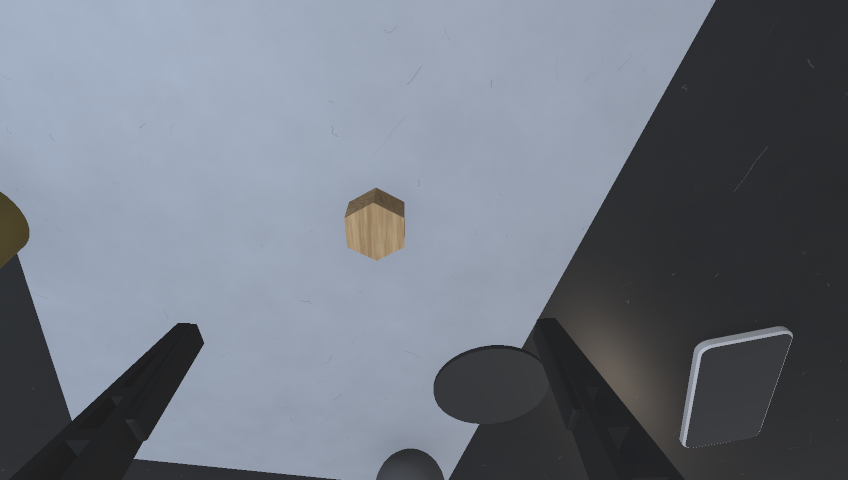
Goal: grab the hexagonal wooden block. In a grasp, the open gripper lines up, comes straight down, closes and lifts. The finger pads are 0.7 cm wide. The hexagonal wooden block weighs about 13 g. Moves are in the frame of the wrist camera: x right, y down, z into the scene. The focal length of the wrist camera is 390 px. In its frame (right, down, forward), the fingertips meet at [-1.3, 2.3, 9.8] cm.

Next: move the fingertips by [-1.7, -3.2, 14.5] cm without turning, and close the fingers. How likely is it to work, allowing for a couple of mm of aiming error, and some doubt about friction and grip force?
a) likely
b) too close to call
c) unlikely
a

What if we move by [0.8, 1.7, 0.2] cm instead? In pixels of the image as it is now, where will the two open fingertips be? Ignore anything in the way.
[238, 399] and [562, 392]

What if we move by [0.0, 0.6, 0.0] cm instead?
[201, 358] and [534, 353]

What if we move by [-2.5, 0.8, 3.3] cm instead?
[181, 334] and [432, 330]

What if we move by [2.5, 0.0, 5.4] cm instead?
[345, 299] and [558, 297]

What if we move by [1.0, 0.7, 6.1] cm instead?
[313, 315] and [518, 312]
